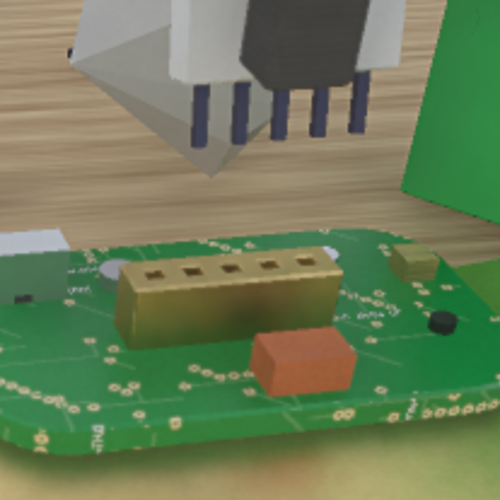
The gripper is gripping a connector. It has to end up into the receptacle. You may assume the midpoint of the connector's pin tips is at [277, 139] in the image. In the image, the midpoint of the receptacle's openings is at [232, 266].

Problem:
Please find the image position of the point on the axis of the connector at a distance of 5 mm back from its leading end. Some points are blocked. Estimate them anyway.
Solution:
[281, 97]
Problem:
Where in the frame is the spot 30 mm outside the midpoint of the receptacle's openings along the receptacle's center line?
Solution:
[273, 28]
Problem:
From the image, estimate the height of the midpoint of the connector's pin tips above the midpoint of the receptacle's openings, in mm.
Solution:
15
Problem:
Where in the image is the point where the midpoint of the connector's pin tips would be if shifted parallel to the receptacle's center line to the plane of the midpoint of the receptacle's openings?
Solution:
[257, 251]
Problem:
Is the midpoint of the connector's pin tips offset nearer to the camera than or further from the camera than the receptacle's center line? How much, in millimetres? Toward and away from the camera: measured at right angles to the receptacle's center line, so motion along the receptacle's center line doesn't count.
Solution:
5 mm further
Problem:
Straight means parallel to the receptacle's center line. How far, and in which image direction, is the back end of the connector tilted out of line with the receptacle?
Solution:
6.0° to the left
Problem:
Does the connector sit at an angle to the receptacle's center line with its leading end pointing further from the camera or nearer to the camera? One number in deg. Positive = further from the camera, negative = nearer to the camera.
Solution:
-11.0
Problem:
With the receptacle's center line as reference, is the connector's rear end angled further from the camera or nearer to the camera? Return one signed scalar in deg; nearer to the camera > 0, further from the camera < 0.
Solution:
-11.0
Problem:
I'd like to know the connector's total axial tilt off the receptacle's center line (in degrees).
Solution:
12.5
